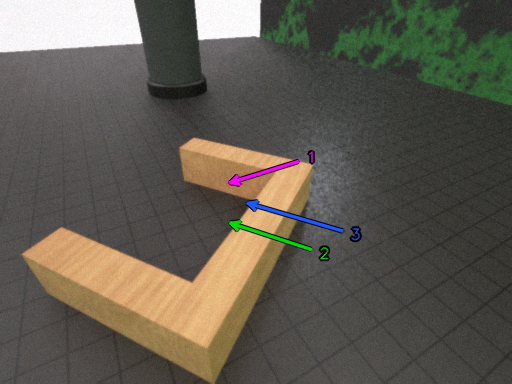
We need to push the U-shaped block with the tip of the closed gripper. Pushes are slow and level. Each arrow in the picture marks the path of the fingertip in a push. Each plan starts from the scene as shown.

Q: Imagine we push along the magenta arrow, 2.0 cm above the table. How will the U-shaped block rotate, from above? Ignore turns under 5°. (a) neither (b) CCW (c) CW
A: b

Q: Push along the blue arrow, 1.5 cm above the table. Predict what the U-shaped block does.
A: It slides, and turns counterclockwise by about 20° (seen from above).
